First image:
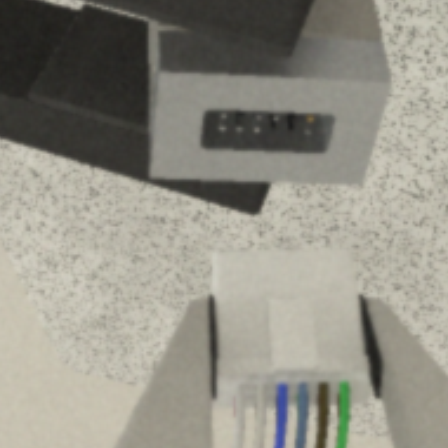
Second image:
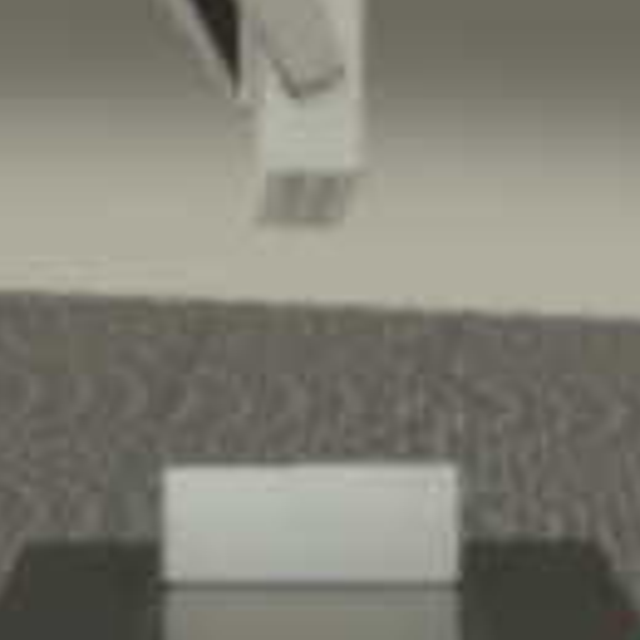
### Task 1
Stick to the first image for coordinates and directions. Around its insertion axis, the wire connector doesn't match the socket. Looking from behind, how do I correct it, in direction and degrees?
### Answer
Clockwise by 5°
